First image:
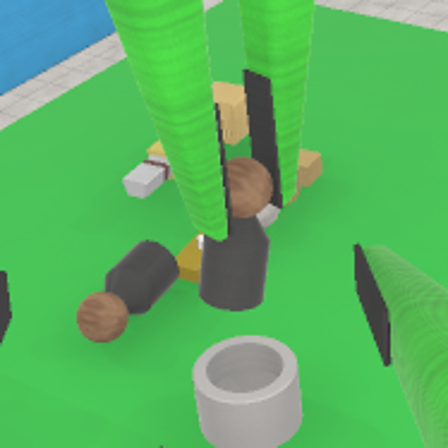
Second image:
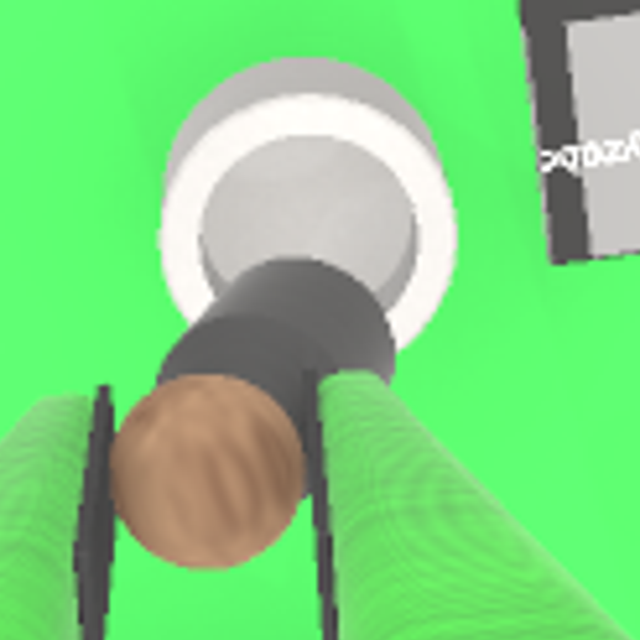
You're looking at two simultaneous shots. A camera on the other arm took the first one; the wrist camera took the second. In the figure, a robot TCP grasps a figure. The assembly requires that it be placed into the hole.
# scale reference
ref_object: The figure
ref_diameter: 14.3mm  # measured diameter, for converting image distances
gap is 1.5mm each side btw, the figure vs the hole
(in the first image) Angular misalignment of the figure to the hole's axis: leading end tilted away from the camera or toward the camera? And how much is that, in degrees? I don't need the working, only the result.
Toward, 10 degrees
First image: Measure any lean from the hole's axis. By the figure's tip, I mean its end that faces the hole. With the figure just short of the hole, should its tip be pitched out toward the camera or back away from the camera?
Back away from the camera
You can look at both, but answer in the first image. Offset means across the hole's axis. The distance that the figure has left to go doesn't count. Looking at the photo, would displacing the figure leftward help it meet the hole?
No
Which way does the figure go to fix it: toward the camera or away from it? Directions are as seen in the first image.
Toward the camera, 3.4 mm.
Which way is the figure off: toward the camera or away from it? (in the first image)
Away from the camera, 3.4 mm.
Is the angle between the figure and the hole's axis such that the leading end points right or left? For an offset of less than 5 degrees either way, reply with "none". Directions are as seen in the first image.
Left
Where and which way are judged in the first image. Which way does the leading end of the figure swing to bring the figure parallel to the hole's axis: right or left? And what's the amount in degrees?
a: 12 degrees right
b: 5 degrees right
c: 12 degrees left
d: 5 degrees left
a
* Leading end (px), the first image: (230, 297)
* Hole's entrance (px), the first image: (244, 367)
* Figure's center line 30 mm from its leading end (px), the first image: (244, 167)
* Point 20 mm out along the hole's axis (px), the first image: (235, 294)
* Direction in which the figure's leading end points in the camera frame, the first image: [-0.11, 0.92, 0.37]
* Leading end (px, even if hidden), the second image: (302, 347)
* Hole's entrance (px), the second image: (309, 241)
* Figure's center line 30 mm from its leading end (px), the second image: (187, 496)
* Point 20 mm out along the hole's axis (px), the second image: (316, 314)
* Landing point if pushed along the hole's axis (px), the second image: (297, 283)
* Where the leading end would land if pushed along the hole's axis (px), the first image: (238, 358)
